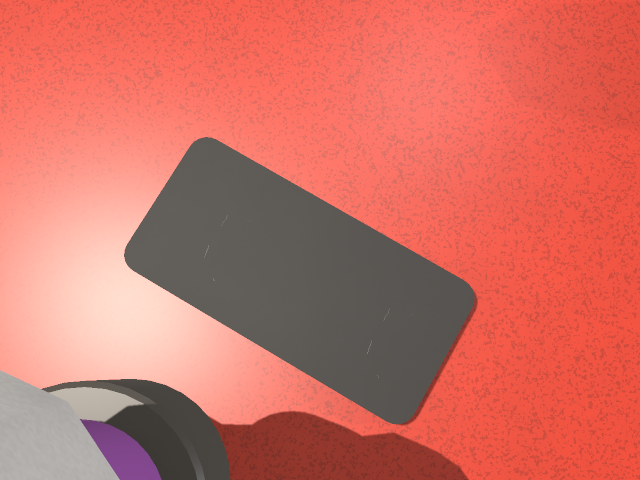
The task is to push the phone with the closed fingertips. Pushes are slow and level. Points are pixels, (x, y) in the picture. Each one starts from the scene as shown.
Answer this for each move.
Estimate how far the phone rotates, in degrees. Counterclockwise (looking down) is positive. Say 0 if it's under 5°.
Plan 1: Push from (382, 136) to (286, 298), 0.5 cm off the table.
0
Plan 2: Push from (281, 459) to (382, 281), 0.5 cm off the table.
34
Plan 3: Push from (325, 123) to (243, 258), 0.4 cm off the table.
26
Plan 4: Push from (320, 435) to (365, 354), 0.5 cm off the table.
14
